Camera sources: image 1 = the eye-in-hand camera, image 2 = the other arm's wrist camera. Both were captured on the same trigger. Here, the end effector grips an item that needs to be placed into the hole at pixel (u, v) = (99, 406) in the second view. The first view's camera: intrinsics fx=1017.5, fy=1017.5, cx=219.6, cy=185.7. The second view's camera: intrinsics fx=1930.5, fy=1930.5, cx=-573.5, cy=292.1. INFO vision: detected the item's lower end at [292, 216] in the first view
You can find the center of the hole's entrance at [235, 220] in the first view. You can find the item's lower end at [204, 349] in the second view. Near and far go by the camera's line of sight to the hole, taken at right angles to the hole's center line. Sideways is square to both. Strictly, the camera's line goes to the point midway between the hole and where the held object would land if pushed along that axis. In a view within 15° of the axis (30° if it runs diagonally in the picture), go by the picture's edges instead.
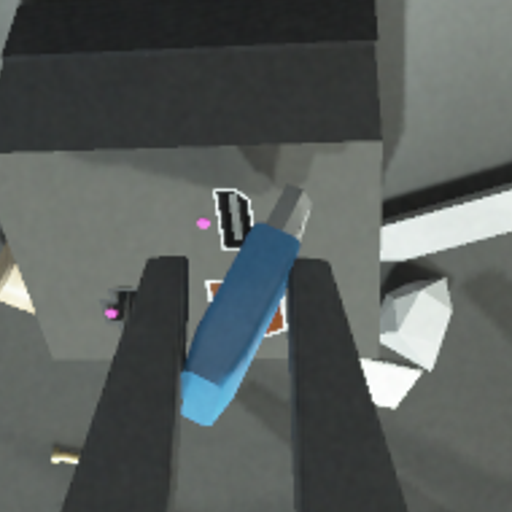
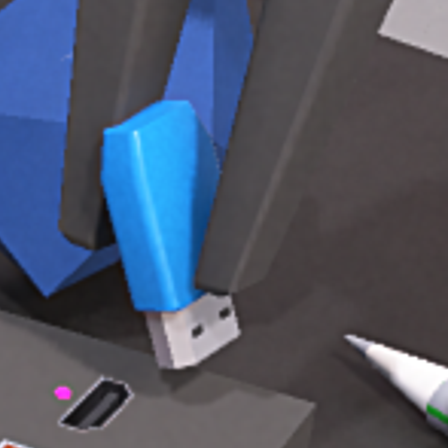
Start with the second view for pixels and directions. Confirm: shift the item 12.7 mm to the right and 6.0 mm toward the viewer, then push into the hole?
No. That move goes the wrong way. Swing the item's back end 20 degrees to the right and 7 degrees toward the viewer, pivoting on its tip. Twist it 15 degrees anticlockwise, as seen from its back end. Shift the item 12.7 mm to the left and 6.0 mm toward the viewer. Then guide it straight in.
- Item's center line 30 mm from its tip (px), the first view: [211, 371]
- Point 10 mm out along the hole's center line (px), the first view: [232, 267]
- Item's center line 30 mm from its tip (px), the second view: [154, 148]
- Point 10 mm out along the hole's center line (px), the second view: [106, 345]
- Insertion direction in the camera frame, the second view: [0.06, 0.87, 0.48]
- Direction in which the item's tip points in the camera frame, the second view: [0.32, 0.92, 0.24]
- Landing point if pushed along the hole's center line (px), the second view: [196, 397]
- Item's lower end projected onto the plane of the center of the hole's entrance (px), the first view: [293, 178]
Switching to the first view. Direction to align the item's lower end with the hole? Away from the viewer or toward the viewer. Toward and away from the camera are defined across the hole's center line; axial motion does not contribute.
Away
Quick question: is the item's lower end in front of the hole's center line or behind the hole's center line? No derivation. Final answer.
In front
